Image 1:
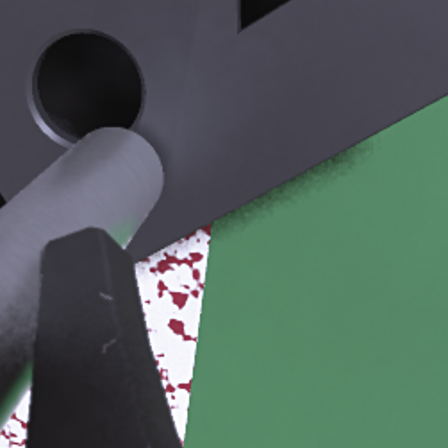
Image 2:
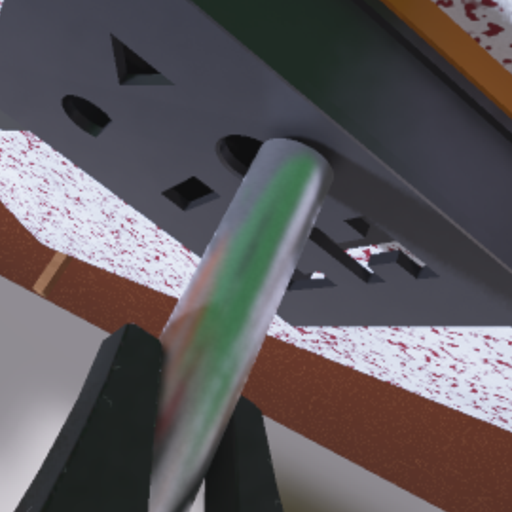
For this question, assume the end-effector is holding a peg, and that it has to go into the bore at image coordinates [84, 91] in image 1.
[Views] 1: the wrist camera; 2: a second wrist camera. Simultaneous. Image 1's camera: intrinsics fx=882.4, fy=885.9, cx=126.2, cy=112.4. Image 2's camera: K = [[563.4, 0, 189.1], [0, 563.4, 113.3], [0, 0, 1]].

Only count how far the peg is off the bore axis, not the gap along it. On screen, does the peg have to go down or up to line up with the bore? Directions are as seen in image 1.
Up
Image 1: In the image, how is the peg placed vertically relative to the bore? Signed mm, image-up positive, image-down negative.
-12.3 mm
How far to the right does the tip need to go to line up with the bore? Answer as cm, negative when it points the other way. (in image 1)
-0.54
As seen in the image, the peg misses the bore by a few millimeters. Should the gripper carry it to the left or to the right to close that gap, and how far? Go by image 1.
To the left, 5.4 mm
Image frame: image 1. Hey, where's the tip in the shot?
(115, 174)
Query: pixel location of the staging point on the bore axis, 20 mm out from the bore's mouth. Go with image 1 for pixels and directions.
(39, 123)
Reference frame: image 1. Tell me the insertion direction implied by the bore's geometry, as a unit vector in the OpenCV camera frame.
[0.25, -0.24, 0.94]
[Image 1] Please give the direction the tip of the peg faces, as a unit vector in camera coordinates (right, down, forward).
[0.25, -0.23, 0.94]
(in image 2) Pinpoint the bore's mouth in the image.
(255, 164)
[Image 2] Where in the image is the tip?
(296, 164)
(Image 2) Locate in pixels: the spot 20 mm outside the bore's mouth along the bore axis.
(214, 242)
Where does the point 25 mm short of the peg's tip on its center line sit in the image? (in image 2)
(242, 275)
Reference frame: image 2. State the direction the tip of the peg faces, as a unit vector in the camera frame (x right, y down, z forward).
[0.47, -0.72, 0.51]
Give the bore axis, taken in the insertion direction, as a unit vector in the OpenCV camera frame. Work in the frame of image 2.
[0.47, -0.72, 0.51]
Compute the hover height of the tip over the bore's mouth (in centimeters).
0.22
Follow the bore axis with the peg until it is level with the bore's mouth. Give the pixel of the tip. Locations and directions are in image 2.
(300, 155)
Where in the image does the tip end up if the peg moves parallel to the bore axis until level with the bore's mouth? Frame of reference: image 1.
(118, 170)
